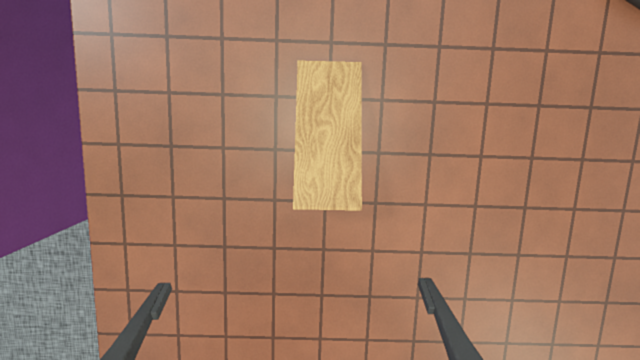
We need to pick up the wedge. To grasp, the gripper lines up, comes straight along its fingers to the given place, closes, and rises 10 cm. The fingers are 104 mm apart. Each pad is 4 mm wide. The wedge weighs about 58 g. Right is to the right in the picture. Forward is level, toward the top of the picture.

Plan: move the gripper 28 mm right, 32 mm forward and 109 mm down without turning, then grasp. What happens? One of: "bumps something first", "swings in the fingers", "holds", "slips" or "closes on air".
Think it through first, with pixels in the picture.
Open fingertips: (270, 171) and (416, 168)
Their height above the table: 17 mm
Way in: clear.
The fingers overlap it by 20 mm from their tips.
Width at the pads: 45 mm
Once gripped, the pads press on it head-on.
Weight: about 58 g
Center of mass: (327, 152)
The pads can hold that.
Answer: holds

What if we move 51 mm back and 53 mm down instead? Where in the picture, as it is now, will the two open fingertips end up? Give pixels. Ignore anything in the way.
(214, 323) and (389, 320)

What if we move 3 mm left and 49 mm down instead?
(202, 244) and (388, 240)
